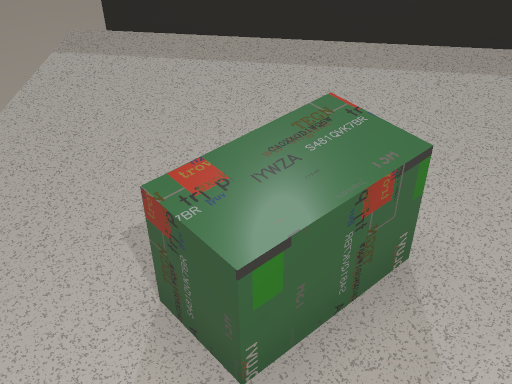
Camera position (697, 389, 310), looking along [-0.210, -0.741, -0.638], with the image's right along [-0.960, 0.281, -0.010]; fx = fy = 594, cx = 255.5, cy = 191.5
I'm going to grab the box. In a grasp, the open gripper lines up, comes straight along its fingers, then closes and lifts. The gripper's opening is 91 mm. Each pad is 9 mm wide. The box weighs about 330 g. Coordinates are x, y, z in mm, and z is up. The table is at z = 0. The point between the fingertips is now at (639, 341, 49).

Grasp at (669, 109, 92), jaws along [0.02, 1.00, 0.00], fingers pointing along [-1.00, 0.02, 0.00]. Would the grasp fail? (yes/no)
yes
